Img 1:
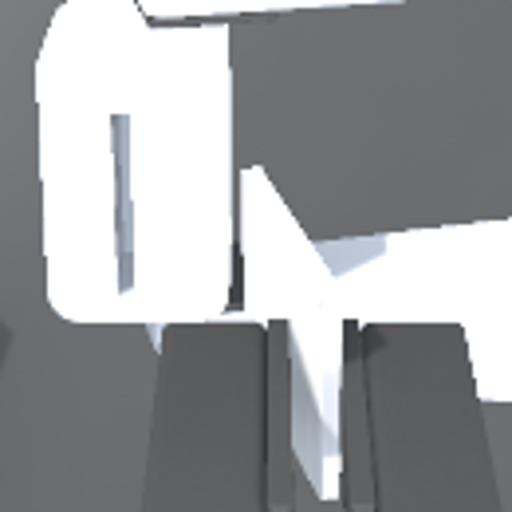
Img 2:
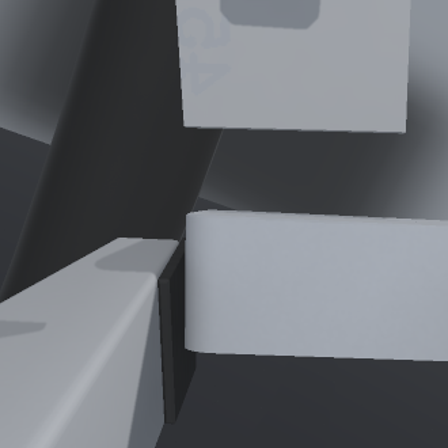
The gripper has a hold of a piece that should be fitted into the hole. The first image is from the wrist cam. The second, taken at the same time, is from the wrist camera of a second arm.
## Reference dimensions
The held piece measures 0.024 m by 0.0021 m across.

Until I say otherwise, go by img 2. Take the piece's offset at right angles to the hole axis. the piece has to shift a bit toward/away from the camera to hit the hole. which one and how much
away, 15.5 mm
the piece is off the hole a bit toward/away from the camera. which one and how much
toward, 15.5 mm
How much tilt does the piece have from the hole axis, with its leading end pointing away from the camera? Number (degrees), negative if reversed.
15
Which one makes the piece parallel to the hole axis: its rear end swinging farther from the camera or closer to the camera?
Farther
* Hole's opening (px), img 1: (123, 206)
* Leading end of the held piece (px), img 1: (251, 261)
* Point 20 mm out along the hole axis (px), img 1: (109, 278)
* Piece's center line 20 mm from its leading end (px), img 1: (298, 343)
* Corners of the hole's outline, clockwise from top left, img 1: (109, 112), (130, 112), (136, 296), (116, 296)
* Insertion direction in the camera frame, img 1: [0.00, -0.36, 0.93]
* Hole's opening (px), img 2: (322, 216)
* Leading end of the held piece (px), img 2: (296, 128)
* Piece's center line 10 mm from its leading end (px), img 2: (295, 33)
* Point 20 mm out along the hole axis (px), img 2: (327, 56)
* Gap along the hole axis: 10.0 mm
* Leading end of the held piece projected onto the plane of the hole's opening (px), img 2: (293, 220)
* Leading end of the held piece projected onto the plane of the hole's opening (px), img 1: (252, 226)
